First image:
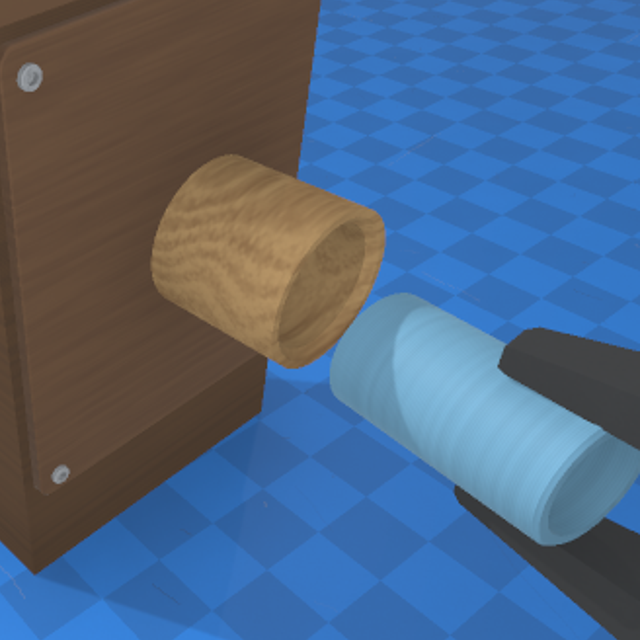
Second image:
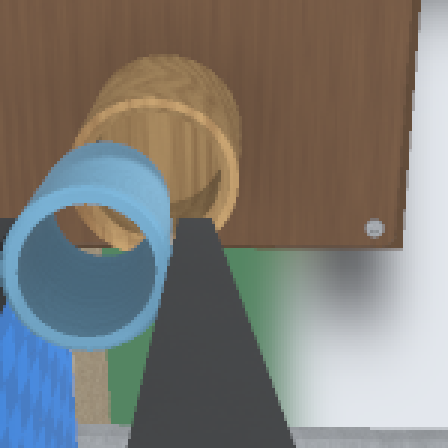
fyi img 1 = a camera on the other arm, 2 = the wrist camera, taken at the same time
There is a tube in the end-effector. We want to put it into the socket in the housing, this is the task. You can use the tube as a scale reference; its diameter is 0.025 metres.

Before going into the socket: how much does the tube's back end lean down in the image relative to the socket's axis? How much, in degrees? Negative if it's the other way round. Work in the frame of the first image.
4

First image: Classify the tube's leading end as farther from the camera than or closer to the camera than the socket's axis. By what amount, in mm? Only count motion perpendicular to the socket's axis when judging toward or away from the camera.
Farther, 5.3 mm

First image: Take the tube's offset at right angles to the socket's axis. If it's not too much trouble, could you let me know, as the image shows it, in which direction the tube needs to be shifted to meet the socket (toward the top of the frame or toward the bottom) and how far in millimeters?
Toward the top of the frame, 5.9 mm

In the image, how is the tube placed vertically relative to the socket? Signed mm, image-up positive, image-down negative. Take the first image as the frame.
-5.9 mm

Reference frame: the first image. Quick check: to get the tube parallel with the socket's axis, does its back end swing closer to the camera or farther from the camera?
Farther

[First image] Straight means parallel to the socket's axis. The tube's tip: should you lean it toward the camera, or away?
toward
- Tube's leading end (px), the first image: (379, 350)
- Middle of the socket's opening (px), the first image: (330, 291)
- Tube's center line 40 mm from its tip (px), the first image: (564, 466)
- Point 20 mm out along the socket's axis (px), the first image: (421, 336)
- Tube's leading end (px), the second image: (105, 205)
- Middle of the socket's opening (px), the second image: (152, 179)
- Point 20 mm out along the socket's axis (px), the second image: (141, 221)
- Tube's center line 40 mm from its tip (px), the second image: (89, 261)
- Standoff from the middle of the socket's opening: 12.6 mm
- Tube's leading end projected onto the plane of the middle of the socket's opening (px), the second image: (114, 180)
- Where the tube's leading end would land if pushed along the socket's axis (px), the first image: (325, 322)
